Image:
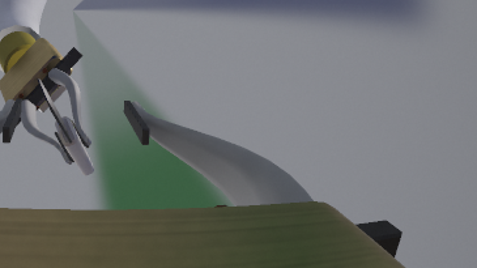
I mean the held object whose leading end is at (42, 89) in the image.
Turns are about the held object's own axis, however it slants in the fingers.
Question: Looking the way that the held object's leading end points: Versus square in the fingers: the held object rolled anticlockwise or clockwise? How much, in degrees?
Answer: anticlockwise, 17°
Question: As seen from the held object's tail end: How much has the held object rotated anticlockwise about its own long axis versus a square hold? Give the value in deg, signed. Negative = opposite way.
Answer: 17
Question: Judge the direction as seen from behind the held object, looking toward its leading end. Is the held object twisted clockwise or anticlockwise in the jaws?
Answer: anticlockwise
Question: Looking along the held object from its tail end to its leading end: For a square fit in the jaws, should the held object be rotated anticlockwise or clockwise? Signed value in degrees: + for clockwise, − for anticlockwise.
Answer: 17
